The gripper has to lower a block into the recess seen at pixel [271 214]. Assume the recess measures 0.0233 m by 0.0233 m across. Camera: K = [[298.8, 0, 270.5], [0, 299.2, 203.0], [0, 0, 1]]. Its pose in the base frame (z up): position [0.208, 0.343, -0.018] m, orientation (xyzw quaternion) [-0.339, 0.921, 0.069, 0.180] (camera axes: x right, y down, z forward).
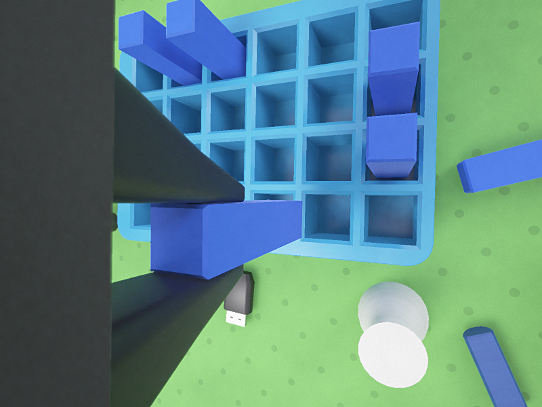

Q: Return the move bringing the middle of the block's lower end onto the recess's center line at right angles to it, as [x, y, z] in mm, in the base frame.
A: [13.1, 10.8, 0.0]
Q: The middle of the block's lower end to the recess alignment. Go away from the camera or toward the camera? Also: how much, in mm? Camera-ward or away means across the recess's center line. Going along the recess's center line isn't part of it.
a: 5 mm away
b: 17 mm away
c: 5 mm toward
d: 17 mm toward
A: b
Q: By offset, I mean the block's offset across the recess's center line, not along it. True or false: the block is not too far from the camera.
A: True
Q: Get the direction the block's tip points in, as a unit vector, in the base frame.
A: [0.01, -0.01, -1.00]
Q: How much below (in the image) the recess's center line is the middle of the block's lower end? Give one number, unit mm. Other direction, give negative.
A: +3
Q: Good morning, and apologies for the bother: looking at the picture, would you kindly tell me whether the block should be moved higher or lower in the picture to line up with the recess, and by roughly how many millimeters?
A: Higher, by 3 mm
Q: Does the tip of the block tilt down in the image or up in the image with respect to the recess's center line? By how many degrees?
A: 1 deg up
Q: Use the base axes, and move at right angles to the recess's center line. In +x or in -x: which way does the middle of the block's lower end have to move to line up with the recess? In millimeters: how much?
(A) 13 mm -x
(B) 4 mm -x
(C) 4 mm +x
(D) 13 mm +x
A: D
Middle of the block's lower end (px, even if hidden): [285, 218]
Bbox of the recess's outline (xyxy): [251, 193, 292, 237]
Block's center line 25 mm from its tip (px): [262, 222]
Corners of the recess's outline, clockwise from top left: [252, 193], [292, 193], [291, 237], [251, 234]
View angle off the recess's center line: 22 deg
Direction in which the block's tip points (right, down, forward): [0.38, -0.02, 0.92]
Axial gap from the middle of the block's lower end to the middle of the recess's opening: 26 mm
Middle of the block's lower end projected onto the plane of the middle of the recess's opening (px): [301, 215]
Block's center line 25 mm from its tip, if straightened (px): [262, 221]
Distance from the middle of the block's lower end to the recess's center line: 17 mm
